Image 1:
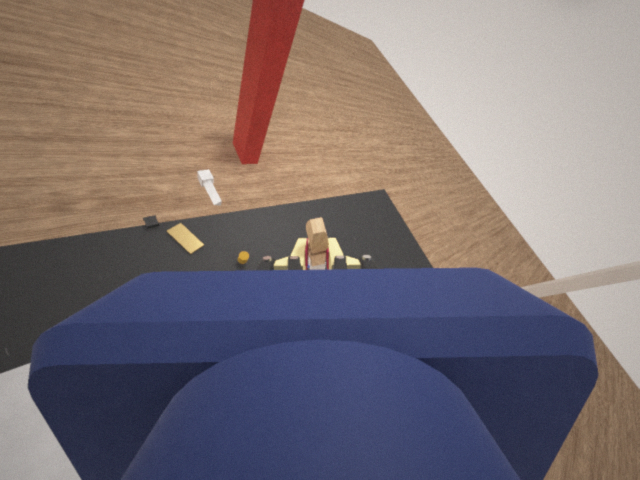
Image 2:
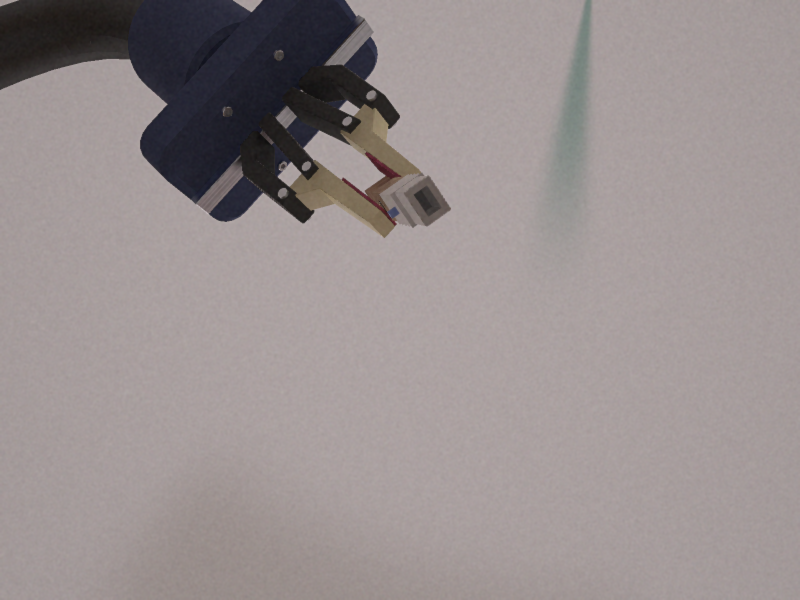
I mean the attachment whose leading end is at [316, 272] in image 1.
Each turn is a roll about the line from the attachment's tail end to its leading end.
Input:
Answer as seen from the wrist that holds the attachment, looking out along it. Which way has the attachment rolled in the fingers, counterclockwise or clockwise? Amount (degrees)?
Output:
Counterclockwise, 12.8°

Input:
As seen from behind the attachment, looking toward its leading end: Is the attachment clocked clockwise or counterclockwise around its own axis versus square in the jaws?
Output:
Counterclockwise

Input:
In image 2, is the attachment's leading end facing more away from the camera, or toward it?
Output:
Toward

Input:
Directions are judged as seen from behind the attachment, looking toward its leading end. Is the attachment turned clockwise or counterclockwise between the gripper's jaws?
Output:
Counterclockwise
